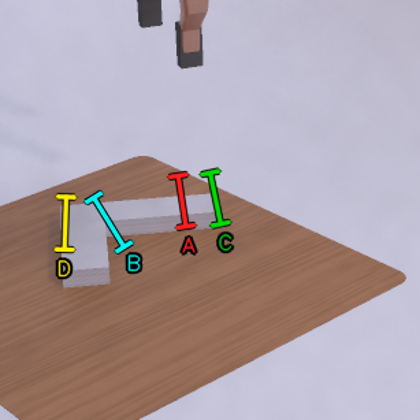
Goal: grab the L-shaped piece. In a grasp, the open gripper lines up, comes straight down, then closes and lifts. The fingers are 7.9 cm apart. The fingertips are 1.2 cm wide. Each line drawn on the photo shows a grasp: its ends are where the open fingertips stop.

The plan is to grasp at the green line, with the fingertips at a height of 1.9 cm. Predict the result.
The fingers miss it, and close on air.
